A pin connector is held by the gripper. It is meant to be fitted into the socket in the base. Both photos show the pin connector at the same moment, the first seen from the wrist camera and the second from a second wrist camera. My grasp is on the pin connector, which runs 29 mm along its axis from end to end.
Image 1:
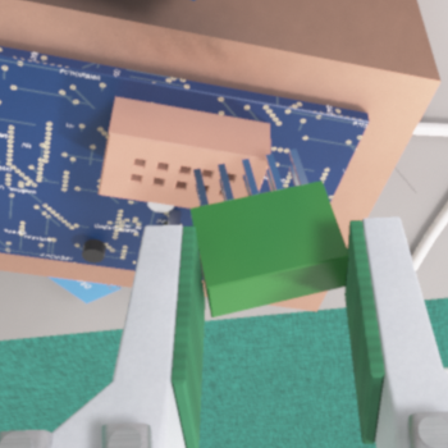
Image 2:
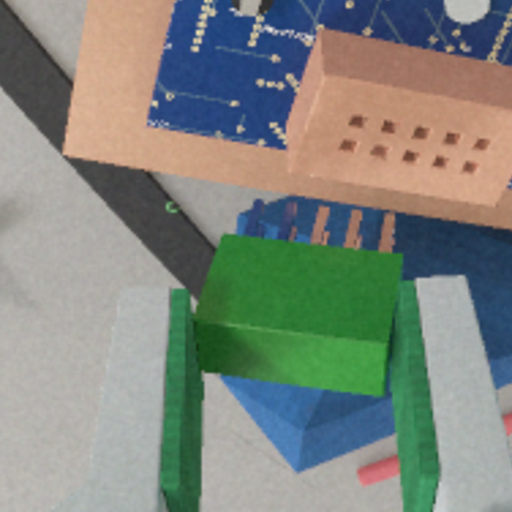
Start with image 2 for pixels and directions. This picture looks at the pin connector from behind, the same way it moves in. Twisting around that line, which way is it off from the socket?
Counterclockwise.
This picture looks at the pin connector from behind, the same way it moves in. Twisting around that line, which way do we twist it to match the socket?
Clockwise.
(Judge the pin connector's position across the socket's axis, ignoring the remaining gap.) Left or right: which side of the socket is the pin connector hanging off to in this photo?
left
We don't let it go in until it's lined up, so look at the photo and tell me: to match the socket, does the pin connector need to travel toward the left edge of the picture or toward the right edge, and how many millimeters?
Toward the right edge, 15.5 mm
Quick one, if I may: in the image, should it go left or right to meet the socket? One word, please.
right
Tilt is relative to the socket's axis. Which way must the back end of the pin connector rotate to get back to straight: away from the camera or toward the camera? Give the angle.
Away from the camera, 6.4°
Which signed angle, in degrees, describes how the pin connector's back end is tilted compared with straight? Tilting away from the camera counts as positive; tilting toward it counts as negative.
-6.4°
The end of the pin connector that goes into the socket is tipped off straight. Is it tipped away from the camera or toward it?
away
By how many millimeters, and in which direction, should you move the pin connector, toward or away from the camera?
7.7 mm toward the camera
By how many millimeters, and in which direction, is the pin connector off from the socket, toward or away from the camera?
7.7 mm away from the camera
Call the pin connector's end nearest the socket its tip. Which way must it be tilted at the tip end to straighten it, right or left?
left
